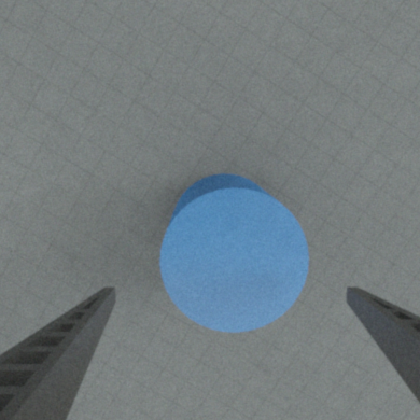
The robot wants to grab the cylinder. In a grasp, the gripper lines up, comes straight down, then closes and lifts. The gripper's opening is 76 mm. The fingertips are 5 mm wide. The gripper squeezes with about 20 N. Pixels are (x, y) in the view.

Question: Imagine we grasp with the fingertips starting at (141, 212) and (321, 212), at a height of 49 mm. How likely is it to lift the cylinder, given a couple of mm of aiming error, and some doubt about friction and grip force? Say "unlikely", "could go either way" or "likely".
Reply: could go either way
